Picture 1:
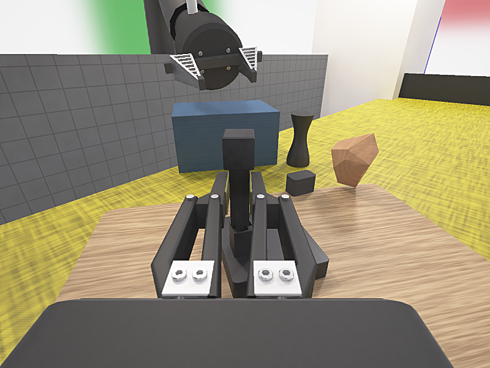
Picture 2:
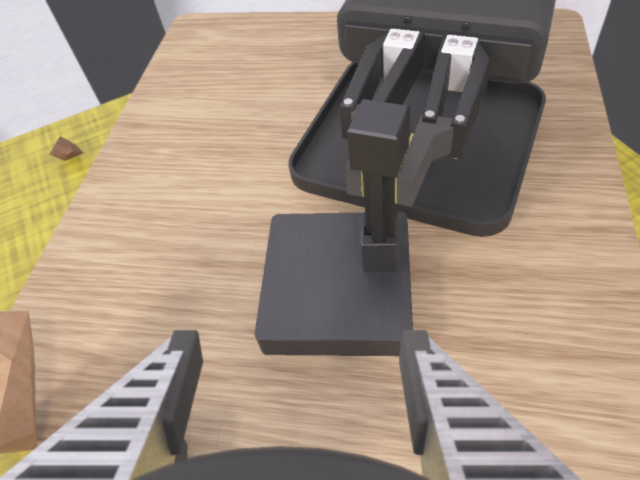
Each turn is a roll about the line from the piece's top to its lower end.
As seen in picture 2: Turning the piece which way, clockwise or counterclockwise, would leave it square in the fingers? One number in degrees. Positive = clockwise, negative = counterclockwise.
0
